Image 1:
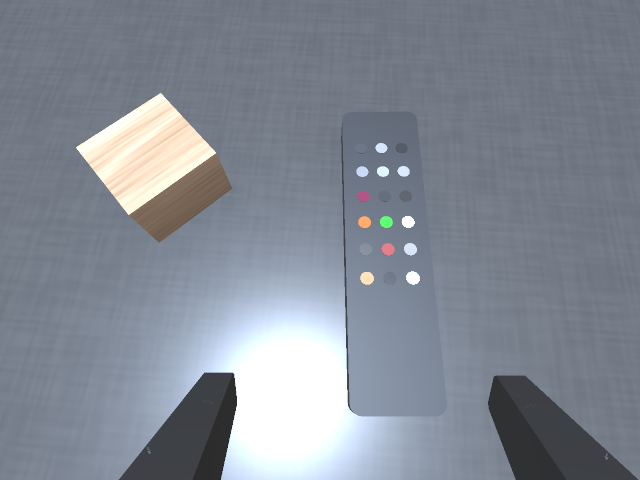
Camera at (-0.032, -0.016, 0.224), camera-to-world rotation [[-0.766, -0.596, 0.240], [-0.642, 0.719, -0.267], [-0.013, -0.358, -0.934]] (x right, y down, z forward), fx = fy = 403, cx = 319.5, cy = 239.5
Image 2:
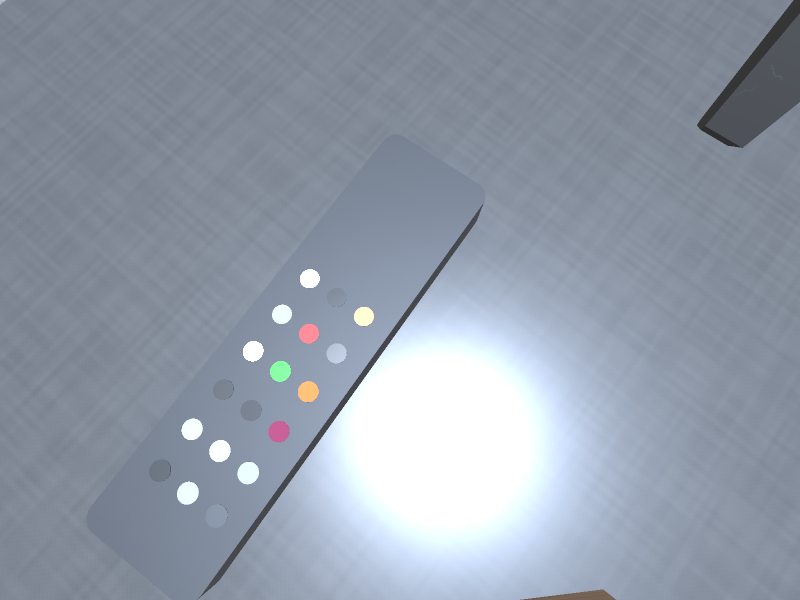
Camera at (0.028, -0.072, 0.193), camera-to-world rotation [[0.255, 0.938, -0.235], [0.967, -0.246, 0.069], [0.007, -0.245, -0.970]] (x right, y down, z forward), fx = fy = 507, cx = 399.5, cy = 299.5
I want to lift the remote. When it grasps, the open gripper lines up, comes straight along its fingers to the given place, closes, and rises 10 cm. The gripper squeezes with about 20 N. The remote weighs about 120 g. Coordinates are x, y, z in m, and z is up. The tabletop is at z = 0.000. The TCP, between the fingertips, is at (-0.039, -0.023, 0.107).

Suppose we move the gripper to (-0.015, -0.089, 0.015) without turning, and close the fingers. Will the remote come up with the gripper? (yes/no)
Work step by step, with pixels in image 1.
Open fingertips: (324, 261) and (452, 261)
Their height above the table: 0.015 m
Way in: clear.
The fingers overlap it by 0.010 m from their tips.
Width at the pads: 0.045 m
Once gripped, the pads press on it head-on.
Weight: about 120 g
Center of mass: (385, 248)
The pads can hold that.
Answer: yes

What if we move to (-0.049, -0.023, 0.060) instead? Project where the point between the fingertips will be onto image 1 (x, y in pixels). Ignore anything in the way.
(374, 409)

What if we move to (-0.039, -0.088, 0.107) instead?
(488, 220)
